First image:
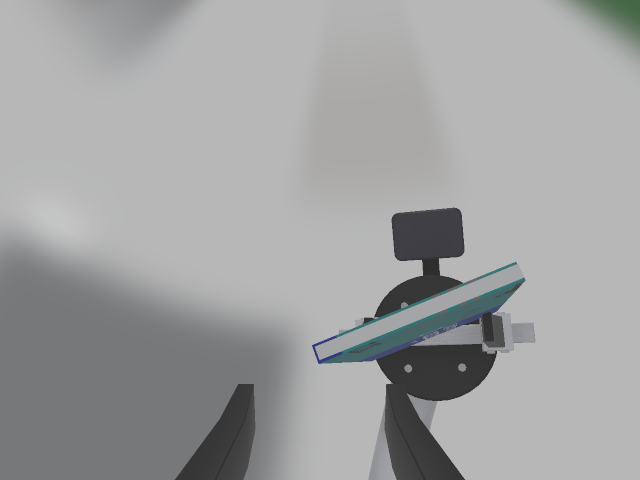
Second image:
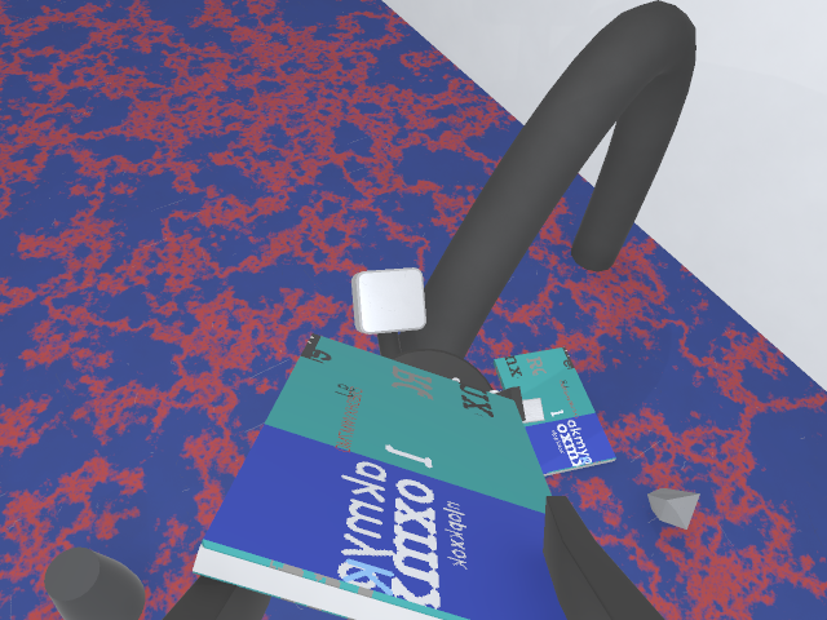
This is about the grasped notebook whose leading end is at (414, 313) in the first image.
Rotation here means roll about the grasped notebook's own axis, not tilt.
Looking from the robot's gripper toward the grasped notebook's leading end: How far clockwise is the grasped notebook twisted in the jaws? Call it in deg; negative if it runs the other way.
+19

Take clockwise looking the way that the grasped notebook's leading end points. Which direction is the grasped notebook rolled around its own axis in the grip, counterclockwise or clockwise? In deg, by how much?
19 deg clockwise
